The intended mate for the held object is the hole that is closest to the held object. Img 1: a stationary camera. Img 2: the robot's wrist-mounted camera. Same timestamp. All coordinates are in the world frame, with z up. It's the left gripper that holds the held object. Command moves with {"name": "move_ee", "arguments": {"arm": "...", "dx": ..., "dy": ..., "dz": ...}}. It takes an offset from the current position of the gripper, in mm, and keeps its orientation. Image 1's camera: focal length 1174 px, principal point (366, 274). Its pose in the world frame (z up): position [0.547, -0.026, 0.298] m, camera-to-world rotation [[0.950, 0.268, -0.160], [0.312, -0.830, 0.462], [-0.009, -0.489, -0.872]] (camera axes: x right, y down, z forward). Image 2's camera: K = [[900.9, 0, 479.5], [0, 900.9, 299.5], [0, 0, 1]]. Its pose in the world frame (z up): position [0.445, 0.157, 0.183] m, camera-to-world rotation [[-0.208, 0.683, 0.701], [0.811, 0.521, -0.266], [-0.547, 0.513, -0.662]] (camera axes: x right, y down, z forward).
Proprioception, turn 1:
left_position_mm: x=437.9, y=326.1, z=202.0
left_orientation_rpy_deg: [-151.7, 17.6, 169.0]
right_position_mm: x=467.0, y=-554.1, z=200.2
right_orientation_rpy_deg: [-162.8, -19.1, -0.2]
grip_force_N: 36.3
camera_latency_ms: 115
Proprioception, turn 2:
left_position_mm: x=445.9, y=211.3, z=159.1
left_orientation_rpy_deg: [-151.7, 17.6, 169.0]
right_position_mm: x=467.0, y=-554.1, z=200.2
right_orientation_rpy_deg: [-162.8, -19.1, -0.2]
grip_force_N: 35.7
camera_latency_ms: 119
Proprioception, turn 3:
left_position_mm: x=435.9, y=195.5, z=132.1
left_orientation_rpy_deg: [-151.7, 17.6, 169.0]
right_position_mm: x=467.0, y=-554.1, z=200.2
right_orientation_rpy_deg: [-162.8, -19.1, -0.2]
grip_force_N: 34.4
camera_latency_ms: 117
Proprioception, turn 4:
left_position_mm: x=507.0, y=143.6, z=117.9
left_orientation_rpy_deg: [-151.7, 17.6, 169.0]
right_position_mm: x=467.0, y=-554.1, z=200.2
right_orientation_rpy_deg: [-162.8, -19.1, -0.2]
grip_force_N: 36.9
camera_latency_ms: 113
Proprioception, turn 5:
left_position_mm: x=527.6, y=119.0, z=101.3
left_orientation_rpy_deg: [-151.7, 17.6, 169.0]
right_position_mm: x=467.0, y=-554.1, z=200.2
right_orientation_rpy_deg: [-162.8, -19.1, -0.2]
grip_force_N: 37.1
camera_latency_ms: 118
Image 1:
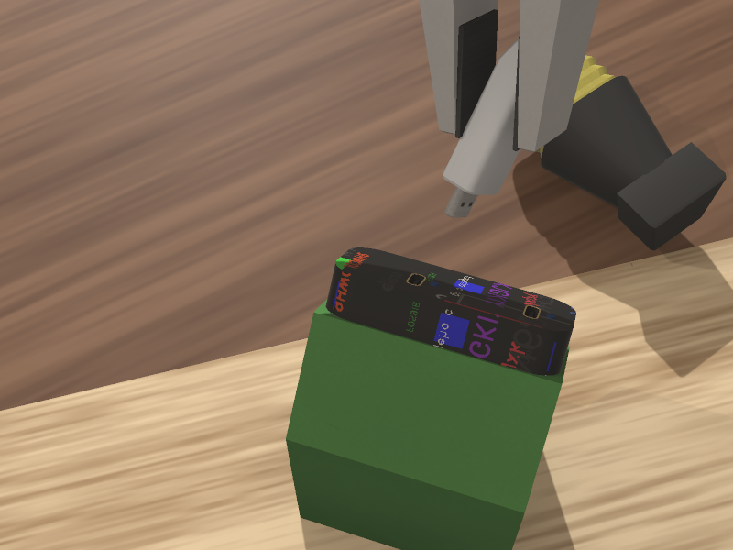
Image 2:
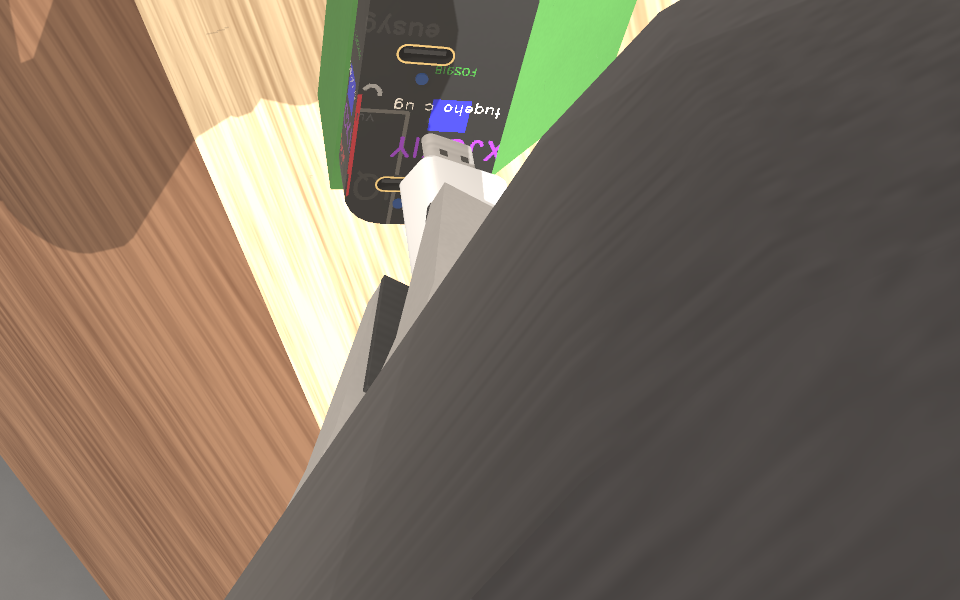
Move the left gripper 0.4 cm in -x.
{"name": "move_ee", "arguments": {"arm": "left", "dx": -4.0, "dy": 0.0, "dz": 0.0}}
